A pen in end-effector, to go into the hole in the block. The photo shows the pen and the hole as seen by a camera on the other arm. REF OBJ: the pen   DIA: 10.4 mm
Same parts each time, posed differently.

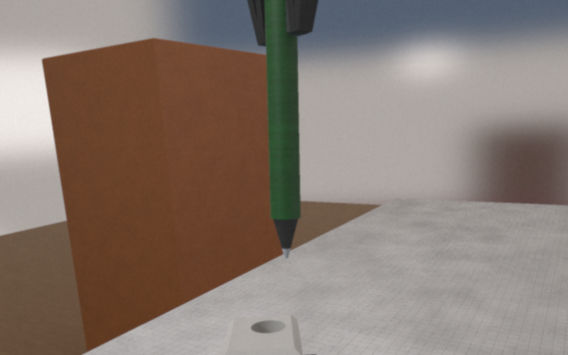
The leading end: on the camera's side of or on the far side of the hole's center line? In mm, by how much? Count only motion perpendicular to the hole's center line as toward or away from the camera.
far side, 10.6 mm
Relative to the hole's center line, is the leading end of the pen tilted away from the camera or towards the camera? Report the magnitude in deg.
towards, 1°
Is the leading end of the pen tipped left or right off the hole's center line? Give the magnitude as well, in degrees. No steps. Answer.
left, 1°
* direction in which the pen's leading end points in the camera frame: [0.02, 0.99, 0.13]
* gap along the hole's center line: 20.4 mm

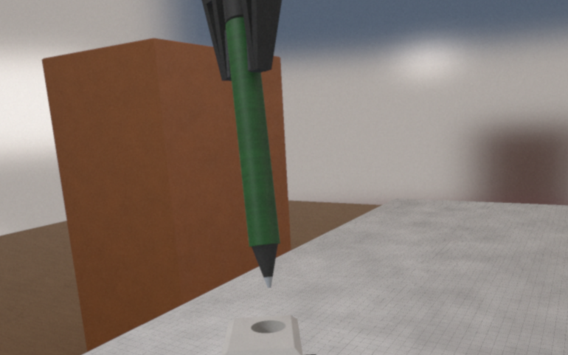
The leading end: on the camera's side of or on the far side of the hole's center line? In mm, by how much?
far side, 1.1 mm
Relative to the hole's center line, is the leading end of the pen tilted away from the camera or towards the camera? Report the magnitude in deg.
towards, 14°
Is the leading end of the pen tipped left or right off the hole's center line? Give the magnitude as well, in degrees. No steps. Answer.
right, 3°
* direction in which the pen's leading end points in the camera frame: [0.11, 0.99, -0.09]
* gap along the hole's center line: 12.9 mm

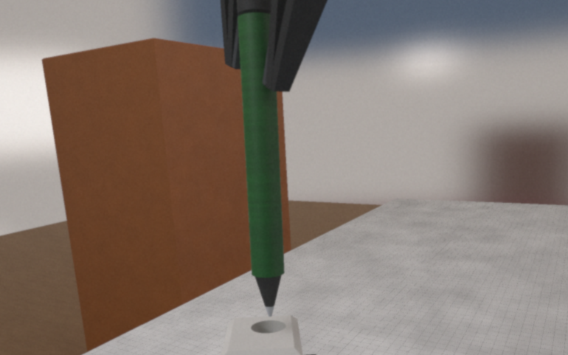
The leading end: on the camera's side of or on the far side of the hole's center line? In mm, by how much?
camera's side, 4.5 mm
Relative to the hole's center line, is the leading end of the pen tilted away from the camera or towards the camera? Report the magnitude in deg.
0°
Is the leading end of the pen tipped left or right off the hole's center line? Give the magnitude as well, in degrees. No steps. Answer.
0°
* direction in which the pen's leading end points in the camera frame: [0.04, 0.99, 0.15]
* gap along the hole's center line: 5.2 mm
